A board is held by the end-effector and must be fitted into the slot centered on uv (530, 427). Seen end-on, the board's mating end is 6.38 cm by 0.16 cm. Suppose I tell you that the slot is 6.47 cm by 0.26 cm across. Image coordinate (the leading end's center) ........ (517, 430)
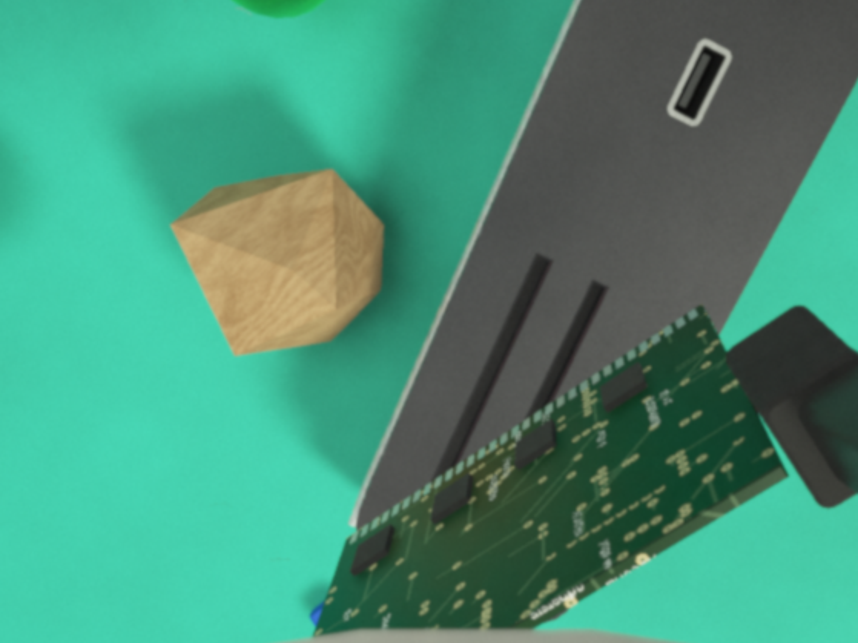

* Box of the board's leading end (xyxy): [352, 307, 700, 541]
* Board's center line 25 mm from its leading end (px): (514, 500)
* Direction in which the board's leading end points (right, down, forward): [0.02, -0.45, 0.89]
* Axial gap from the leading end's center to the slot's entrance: 67.6 mm
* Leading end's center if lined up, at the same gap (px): (535, 562)
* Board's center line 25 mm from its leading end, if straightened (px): (518, 492)
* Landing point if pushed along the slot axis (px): (517, 325)

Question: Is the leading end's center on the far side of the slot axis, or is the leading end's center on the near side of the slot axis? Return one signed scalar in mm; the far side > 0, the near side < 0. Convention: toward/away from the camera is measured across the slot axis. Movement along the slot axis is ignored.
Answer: -21.5

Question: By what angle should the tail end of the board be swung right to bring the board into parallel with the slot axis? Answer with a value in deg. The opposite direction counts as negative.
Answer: 1

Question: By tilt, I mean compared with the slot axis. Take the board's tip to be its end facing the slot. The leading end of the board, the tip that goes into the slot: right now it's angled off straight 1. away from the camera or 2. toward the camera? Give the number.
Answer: 2

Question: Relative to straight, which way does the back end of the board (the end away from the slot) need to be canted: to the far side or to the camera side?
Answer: Camera side

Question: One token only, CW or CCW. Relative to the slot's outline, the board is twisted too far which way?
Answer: CW

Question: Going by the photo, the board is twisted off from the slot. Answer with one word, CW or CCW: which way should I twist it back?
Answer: CCW

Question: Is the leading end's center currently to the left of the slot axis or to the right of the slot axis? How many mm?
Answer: 2.2 mm left
